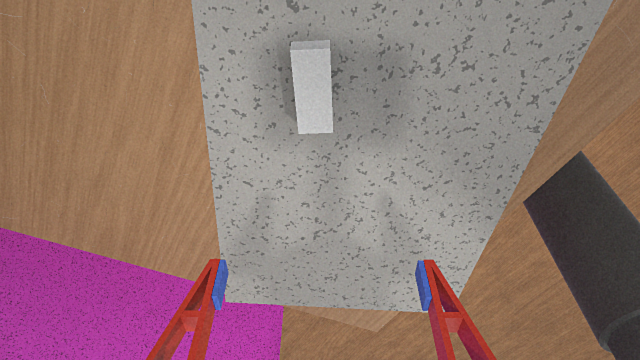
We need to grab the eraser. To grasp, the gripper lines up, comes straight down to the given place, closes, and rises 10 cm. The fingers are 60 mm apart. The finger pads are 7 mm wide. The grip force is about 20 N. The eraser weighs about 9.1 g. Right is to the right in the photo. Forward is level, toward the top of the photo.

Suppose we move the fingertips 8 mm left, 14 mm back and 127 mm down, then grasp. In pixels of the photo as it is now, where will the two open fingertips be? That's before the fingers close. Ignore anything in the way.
[256, 104] and [360, 104]

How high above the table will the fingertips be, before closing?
3 mm

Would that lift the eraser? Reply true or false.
true

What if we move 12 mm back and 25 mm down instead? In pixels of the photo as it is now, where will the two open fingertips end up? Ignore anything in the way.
[243, 233] and [400, 233]

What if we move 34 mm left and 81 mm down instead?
[186, 126] and [314, 127]

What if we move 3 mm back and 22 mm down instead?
[239, 222] and [404, 223]

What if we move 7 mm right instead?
[249, 265] and [438, 266]

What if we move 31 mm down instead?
[242, 199] and [401, 200]

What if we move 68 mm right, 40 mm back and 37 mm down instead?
[407, 254] and [541, 255]
